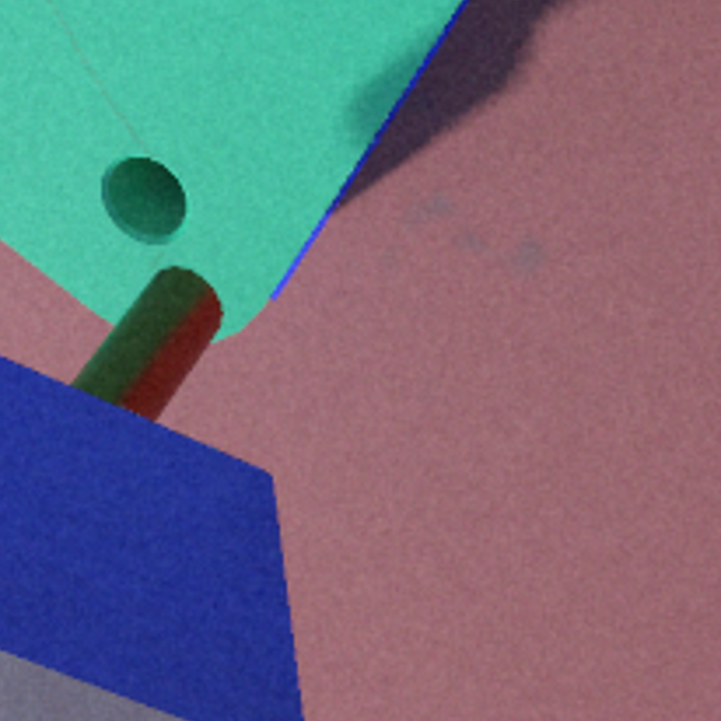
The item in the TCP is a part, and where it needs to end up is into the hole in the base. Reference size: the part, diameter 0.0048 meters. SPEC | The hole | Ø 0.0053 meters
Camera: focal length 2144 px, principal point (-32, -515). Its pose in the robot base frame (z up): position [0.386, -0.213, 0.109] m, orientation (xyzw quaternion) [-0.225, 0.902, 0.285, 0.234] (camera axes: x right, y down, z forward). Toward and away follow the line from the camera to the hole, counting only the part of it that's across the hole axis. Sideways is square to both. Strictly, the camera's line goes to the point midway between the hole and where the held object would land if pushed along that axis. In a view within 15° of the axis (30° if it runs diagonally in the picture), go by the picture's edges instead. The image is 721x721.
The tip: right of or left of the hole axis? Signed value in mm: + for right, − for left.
6
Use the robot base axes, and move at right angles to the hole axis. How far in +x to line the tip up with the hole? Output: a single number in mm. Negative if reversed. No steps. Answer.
6
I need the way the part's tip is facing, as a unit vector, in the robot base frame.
[-0.01, 0.26, -0.97]
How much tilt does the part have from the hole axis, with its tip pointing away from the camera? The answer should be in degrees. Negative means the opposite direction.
-1
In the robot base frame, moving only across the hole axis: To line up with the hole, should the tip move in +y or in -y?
+y
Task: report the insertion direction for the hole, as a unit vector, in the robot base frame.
[-0.01, 0.28, -0.96]
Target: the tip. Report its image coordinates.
(185, 304)
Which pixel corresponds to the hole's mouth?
(145, 199)
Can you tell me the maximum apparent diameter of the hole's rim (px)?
88
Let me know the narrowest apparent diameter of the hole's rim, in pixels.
69
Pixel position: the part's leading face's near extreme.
(205, 278)
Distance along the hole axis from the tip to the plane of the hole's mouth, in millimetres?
6 mm
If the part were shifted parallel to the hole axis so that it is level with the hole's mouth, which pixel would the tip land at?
(224, 250)
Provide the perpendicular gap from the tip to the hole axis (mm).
6
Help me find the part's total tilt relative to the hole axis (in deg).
1
